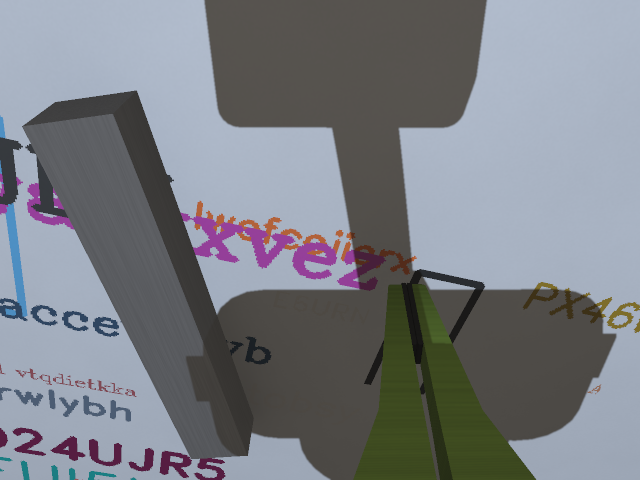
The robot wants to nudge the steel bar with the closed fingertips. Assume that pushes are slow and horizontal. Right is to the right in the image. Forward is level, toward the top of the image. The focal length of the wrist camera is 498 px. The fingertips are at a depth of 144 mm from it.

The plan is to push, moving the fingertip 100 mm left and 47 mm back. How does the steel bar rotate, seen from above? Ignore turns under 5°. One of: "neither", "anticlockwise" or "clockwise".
clockwise

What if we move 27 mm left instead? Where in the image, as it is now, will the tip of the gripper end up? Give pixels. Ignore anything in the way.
(310, 290)

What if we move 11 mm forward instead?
(409, 263)

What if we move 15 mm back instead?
(400, 330)
